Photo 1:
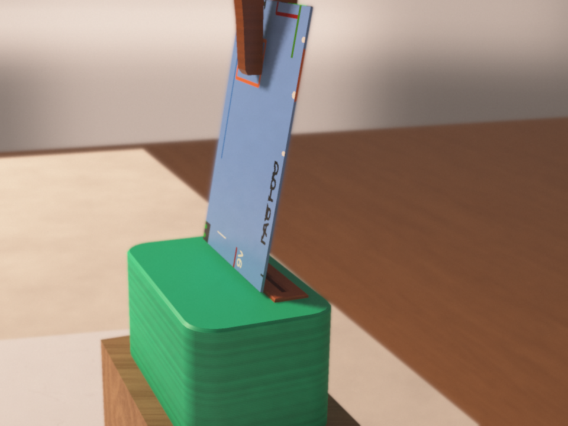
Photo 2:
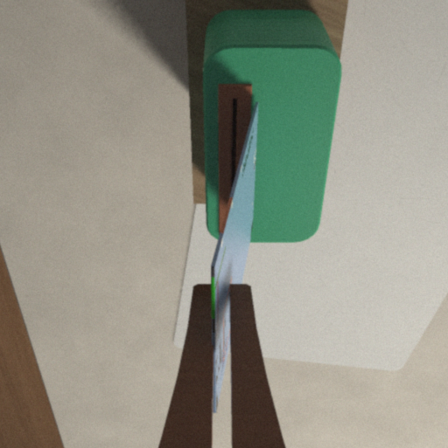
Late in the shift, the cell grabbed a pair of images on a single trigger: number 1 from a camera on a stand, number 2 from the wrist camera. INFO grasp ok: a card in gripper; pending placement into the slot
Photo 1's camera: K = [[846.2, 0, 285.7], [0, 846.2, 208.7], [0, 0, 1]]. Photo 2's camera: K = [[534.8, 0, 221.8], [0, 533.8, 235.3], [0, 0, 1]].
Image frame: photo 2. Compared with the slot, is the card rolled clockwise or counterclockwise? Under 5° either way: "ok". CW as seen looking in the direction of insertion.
ok
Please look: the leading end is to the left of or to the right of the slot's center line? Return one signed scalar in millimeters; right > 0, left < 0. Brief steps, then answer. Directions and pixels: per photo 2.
Leading end at (254, 170), slot at (233, 168)
Gap along the axis ≈ 0.5 mm
Pushed straight in, it lands at (254, 169)
Its miss has a component of 20.2 px right
Scale that way ≈ 2.7 px/mm
Offset = 20.2 / 2.7 = 7.5 mm
=> +7.5
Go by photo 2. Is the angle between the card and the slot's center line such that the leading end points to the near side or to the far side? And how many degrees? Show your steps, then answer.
If it were straight, the card would be seen about 32° from end-on
It's seen about 31° from end-on
Its tail end leans 32 - 31 = 1° to the near side, so its leading end points to the far side
=> Far side, 1°
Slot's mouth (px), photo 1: (252, 262)
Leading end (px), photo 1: (230, 263)
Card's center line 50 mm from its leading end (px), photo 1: (255, 115)
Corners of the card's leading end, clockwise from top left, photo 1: (204, 240), (206, 240), (261, 291), (258, 291)
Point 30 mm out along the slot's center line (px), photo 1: (252, 175)
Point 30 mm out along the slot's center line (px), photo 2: (235, 216)
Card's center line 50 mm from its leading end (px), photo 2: (234, 256)
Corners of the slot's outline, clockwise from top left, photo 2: (232, 101), (237, 101), (234, 224), (230, 224)
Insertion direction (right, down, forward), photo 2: [0.00, -0.63, 0.78]
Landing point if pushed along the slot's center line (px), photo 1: (230, 265)
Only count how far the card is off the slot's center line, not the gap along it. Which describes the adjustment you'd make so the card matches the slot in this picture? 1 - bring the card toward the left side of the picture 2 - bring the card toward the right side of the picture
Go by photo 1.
2
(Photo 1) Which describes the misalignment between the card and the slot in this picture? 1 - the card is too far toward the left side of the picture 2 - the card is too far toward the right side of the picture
1
